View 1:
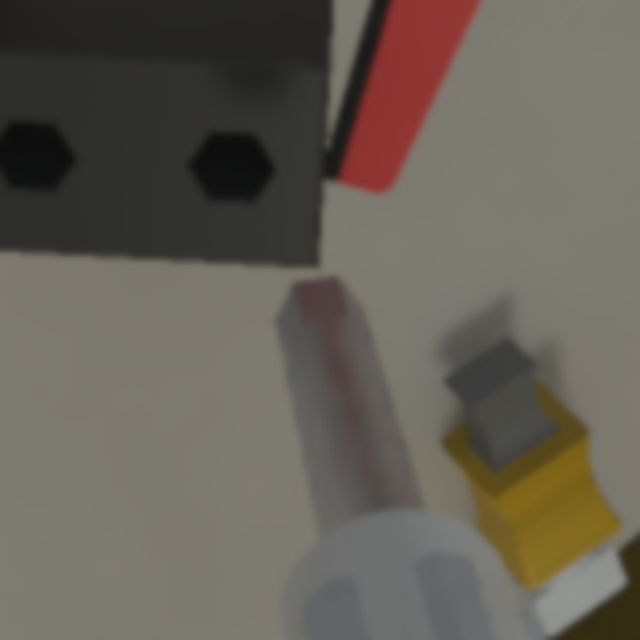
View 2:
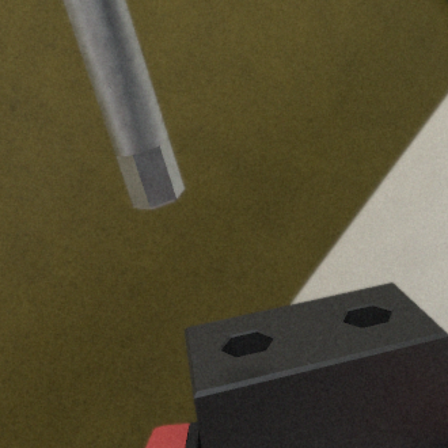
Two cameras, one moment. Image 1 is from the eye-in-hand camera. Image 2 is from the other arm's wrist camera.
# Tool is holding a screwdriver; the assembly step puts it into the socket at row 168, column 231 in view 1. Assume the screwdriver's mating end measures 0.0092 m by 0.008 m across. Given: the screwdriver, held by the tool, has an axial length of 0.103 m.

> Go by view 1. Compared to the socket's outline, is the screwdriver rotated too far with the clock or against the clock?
against

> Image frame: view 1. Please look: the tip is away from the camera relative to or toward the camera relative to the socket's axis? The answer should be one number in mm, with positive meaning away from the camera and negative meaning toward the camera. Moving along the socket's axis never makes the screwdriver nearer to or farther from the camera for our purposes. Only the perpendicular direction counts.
1.7

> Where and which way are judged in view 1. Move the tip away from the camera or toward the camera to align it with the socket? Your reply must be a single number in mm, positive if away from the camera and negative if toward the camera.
-1.7

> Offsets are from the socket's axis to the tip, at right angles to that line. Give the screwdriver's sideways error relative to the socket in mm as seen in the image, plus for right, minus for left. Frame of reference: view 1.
+11.0 mm

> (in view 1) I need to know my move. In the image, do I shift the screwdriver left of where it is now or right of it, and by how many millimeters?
Left of it, 11.0 mm

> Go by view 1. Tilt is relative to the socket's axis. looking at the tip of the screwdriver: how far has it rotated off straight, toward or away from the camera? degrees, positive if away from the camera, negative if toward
+4°

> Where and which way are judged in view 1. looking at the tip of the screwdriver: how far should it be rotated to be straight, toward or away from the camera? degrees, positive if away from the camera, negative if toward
-4°

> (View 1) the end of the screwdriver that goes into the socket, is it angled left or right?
left
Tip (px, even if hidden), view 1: [318, 311]
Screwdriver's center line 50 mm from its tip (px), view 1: [392, 601]
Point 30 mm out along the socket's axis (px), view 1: [211, 295]
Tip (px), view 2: [160, 200]
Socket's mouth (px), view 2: [247, 342]
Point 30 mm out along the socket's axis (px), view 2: [222, 182]
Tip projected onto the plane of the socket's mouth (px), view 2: [186, 350]
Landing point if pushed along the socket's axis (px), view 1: [324, 190]
